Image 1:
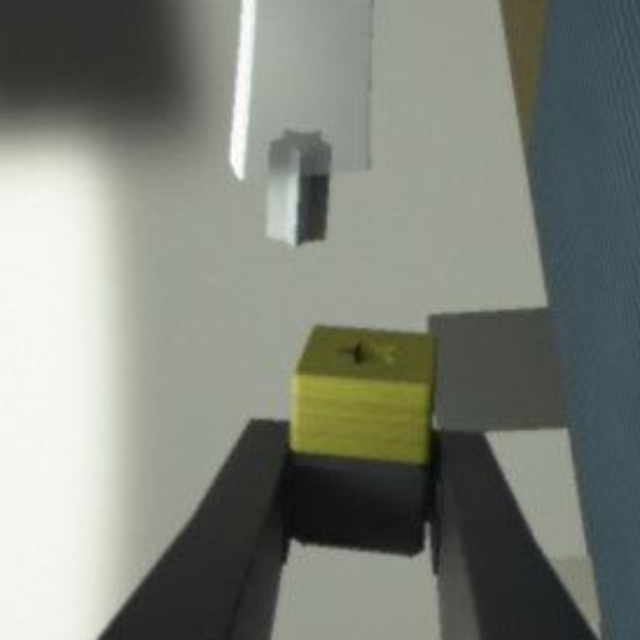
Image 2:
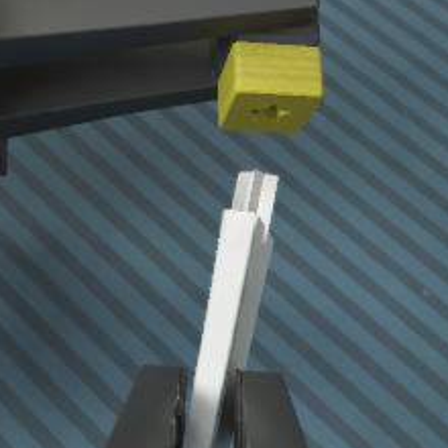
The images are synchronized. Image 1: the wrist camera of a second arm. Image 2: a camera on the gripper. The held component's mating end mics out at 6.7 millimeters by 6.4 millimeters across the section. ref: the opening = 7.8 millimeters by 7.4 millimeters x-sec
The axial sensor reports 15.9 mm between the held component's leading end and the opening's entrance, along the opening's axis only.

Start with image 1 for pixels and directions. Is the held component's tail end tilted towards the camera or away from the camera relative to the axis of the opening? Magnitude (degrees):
towards, 12°

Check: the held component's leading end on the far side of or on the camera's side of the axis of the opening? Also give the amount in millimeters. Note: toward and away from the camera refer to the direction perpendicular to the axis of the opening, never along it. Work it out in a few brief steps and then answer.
Image 1: tip at (296, 234), opening at (368, 352)
Image 2: tip at (259, 176), opening at (269, 114)
Let g be the gap along the axis, d the offset away from image 1's camera, and s the offset to the right in image 1
s ≈ -9.0 mm
In image 1 it looks 13.0 mm out along the axis: 0.92 g + 0.4 d + 0.02 s = 13.0
In image 2 it looks -2.0 mm across the axis (right is positive): 0.99 d - 0.15 s = -2.0
Solving: g = 15.8 mm, d = -3.4 mm
=> camera's side, 3.4 mm

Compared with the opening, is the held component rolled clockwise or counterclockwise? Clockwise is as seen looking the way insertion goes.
counterclockwise

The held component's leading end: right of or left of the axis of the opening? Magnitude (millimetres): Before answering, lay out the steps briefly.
Tip at (296, 234), opening at (368, 352)
Gap along the axis ≈ 15.9 mm
Pushed straight in, it lands at (294, 361)
Its miss has a component of 73.7 px left
Scale that way ≈ 8.23 px/mm
Offset = 73.7 / 8.23 = 9.0 mm
=> left, 9.0 mm
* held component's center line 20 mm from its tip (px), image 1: (304, 66)
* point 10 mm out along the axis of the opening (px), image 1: (371, 275)
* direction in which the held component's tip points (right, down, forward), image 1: [-0.05, 0.88, 0.47]
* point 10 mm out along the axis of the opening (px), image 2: (271, 164)
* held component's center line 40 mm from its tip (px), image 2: (211, 418)
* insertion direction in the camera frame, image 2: [0.01, -0.95, 0.33]
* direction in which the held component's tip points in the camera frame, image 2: [0.22, -0.93, 0.28]
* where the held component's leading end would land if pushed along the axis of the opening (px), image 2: (256, 91)

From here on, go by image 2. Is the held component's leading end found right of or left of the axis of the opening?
left

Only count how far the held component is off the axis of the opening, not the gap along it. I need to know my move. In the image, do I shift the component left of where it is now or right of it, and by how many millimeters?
Right of it, 2.1 mm
